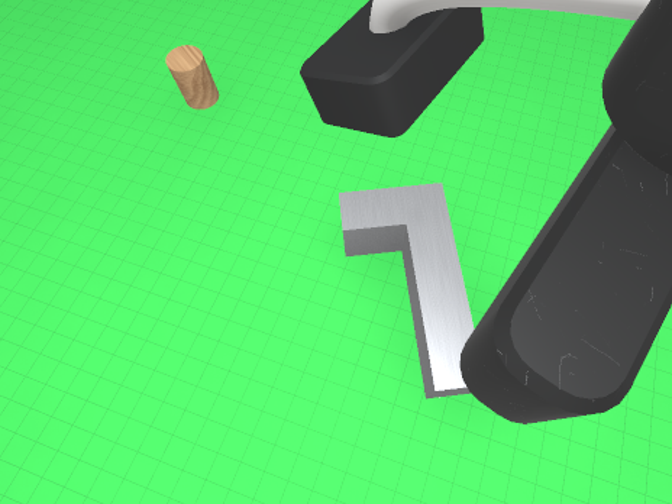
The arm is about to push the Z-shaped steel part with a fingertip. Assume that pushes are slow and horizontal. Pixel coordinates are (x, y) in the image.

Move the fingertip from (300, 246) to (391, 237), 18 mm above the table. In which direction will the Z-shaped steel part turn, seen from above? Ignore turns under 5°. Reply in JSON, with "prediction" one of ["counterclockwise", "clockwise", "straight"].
{"prediction": "clockwise"}
